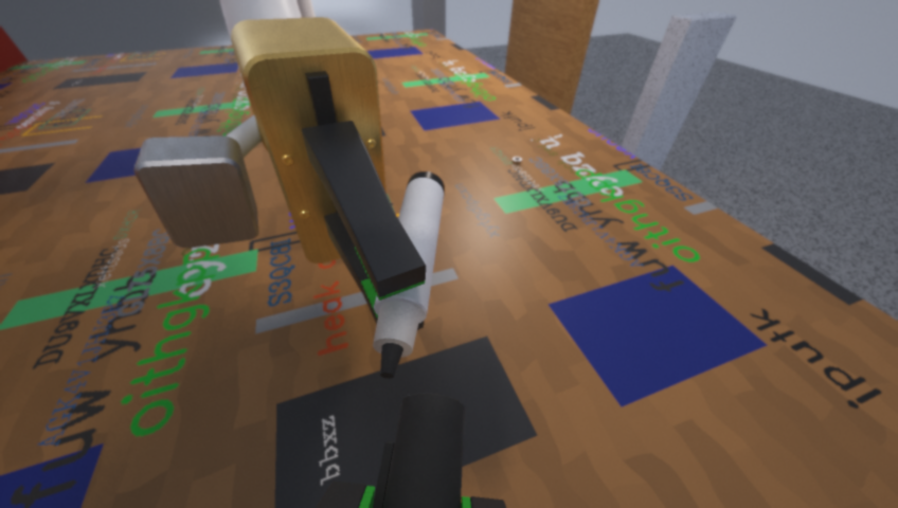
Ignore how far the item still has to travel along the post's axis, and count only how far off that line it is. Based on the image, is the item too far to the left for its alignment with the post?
No
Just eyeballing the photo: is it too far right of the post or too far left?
It's too far right.
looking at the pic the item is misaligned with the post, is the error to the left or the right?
to the right
